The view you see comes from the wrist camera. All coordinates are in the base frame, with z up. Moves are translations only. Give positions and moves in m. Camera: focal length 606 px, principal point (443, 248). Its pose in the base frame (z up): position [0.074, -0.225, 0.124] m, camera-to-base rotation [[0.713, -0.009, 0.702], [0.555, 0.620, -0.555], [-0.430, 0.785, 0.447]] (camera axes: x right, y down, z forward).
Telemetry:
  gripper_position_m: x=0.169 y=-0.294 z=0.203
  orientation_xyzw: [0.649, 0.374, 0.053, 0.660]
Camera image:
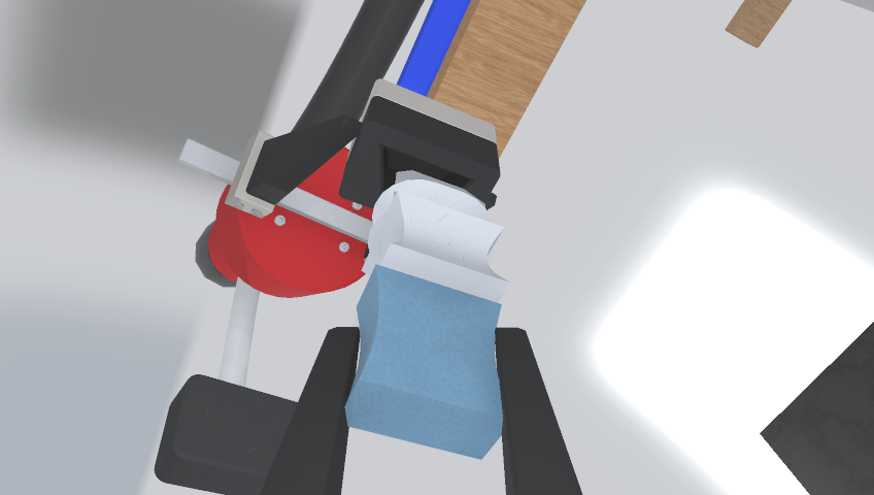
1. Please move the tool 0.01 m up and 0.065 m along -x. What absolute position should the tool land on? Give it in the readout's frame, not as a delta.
x=0.104 y=-0.294 z=0.213

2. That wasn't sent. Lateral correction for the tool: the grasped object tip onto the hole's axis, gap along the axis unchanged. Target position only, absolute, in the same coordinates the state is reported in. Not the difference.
x=0.168 y=-0.296 z=0.211
